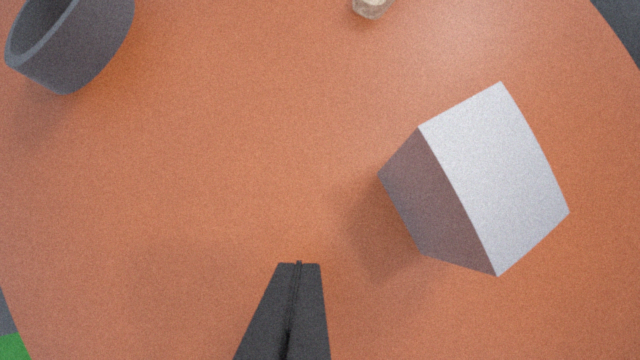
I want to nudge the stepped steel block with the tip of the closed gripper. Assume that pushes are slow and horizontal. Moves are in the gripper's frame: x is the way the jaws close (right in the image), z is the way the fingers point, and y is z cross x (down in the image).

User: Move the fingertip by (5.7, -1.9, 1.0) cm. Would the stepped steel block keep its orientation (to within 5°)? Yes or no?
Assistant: No
